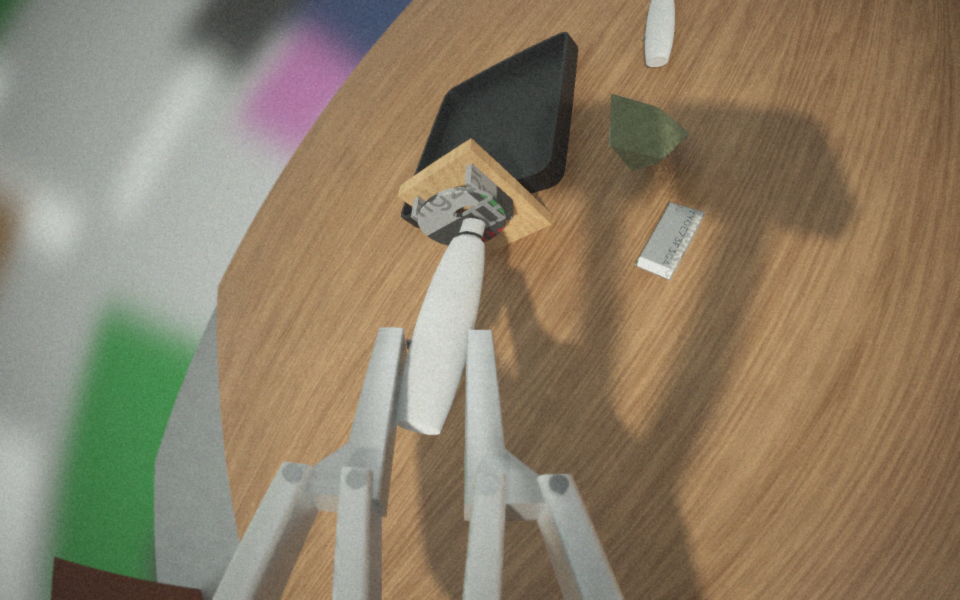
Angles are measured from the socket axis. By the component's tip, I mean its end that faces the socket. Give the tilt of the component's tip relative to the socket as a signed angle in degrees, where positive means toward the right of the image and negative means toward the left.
+8°
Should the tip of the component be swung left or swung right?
It should be swung left.
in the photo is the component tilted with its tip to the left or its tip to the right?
right
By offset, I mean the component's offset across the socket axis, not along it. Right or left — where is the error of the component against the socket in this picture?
Right
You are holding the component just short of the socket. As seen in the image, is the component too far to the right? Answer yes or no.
Yes
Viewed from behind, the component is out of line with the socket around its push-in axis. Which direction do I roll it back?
Counterclockwise
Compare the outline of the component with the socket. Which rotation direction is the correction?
Counterclockwise
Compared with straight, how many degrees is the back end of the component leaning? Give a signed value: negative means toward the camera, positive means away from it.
-12°
